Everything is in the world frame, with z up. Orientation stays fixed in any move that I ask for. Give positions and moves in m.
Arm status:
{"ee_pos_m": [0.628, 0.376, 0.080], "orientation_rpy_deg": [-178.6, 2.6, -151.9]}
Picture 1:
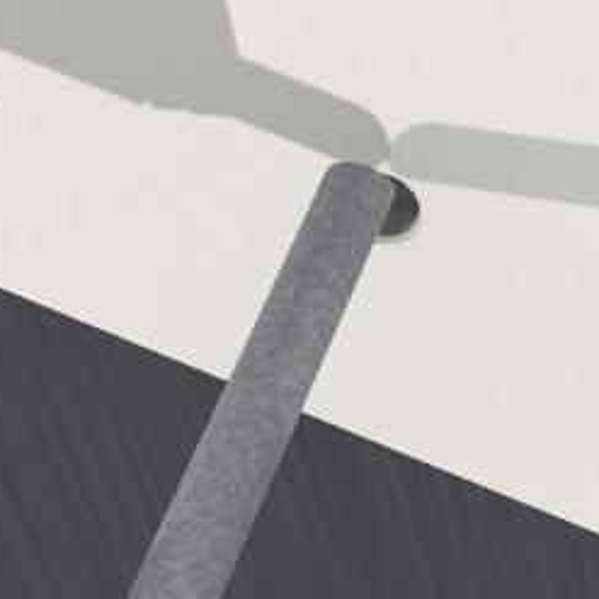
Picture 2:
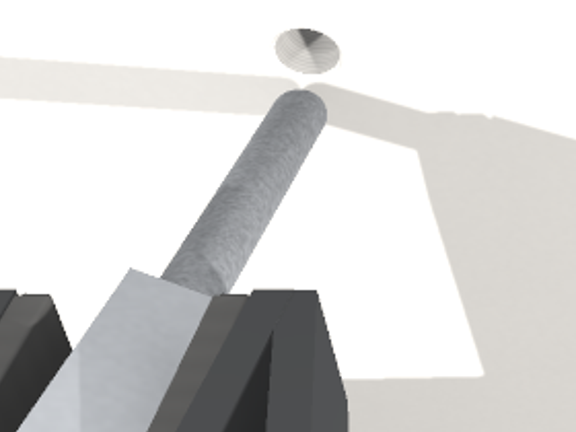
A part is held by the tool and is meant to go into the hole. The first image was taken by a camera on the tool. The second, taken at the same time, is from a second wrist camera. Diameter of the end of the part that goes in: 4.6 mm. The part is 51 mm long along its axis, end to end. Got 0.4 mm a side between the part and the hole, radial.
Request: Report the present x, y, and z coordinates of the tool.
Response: [0.628, 0.376, 0.080]
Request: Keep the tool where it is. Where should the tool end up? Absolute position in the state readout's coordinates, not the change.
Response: [0.628, 0.376, 0.080]
